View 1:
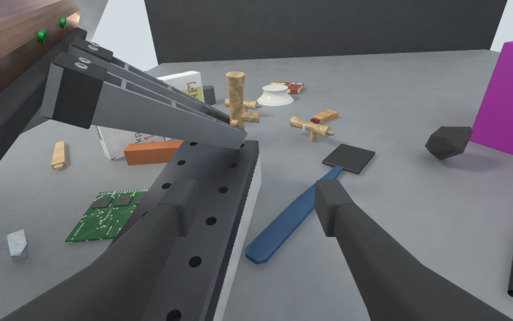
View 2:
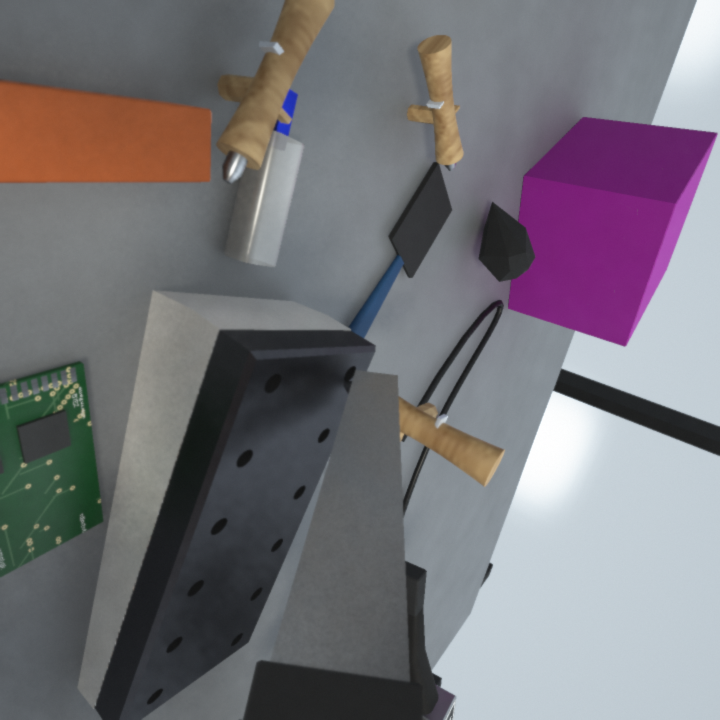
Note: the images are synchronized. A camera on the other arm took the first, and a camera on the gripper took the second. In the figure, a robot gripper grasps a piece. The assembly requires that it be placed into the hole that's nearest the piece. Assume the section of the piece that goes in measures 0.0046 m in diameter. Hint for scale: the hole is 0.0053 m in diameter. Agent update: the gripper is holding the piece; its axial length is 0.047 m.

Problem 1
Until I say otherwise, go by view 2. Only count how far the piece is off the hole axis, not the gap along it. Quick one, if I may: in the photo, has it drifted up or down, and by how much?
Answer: Down, 3.1 mm
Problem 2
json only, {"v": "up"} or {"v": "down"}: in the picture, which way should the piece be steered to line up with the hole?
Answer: {"v": "up"}
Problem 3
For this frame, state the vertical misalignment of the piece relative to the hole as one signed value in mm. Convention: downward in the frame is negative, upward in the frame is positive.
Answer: -3.1 mm
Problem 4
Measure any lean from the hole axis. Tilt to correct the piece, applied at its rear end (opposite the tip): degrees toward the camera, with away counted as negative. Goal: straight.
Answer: 3°
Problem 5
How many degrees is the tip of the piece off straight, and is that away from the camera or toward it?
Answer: 3°, toward the camera
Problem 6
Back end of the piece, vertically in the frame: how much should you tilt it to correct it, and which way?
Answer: 4°, down
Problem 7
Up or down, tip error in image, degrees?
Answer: Down 4°
